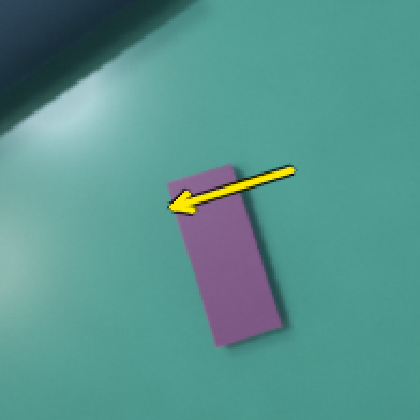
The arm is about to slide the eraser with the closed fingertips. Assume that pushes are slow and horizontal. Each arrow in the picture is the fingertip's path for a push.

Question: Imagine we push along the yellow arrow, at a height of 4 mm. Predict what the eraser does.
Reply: It slides, and turns counterclockwise by about 50° (seen from above).

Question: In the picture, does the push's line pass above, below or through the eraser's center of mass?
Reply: Above it

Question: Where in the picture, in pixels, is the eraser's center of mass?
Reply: (224, 253)

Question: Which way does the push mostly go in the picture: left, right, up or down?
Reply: left
